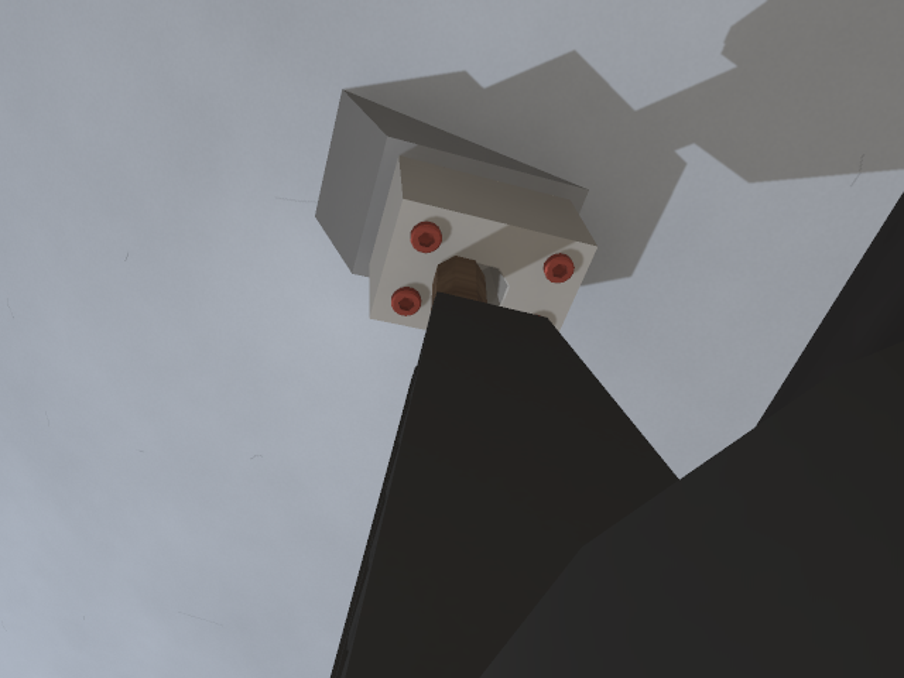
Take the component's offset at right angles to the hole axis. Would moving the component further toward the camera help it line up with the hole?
No

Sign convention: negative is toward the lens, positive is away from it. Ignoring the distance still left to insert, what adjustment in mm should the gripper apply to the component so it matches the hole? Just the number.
4

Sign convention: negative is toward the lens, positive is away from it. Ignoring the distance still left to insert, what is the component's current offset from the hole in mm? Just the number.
-4

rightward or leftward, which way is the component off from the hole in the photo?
leftward

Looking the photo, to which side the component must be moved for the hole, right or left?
Right

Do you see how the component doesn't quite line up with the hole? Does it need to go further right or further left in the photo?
It needs to go further right.

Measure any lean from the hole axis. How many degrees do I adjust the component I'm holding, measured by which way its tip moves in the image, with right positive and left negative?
-5°
